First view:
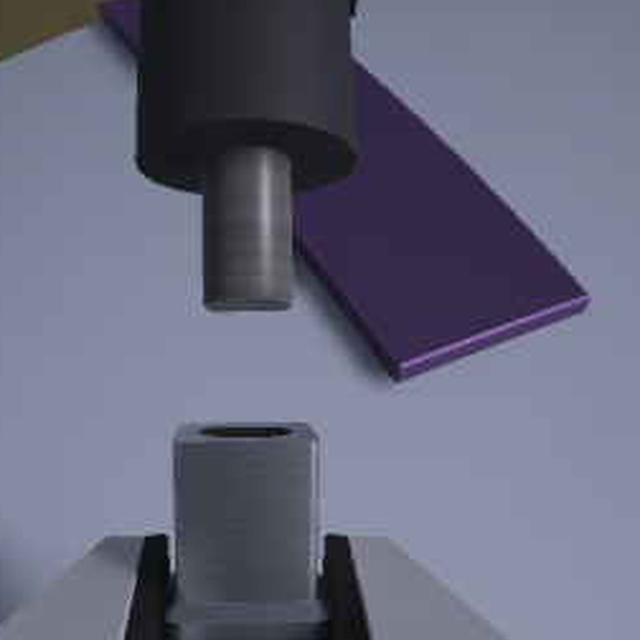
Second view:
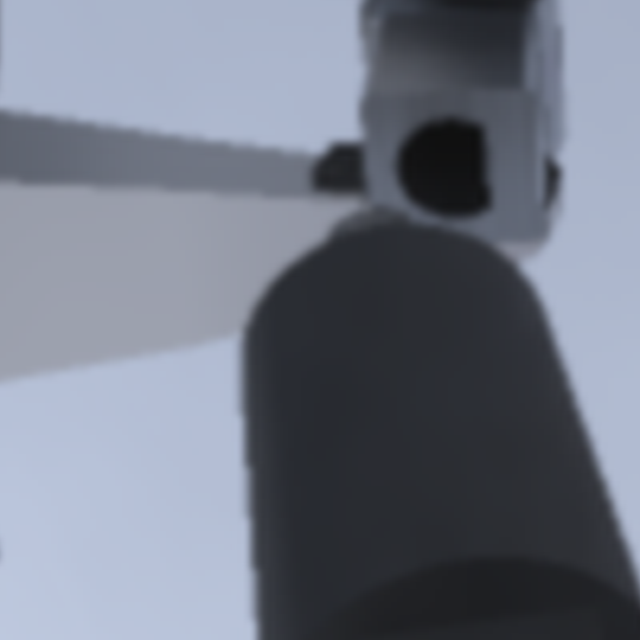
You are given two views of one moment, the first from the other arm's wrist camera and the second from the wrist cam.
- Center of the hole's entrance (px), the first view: x=245, y=431
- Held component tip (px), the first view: x=248, y=306
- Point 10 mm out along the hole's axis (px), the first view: x=244, y=316
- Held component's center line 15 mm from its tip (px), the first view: x=246, y=136
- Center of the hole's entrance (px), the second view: x=453, y=169
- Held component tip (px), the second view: x=377, y=253
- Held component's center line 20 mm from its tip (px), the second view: x=414, y=433
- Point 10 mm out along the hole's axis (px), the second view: x=444, y=242
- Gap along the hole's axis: 11 mm
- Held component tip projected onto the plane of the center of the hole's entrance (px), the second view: x=391, y=174
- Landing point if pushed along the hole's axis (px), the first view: x=248, y=438

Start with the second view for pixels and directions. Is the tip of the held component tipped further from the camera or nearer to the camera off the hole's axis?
Further

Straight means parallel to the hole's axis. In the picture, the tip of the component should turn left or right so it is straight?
right

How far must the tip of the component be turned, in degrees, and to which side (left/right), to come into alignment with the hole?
11 degrees, right

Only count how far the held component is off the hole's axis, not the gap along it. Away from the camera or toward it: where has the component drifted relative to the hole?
Away from it

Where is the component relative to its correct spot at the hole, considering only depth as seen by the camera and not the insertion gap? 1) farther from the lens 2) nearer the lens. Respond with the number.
1

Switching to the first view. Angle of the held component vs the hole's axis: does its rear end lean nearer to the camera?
No

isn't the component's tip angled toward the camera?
yes
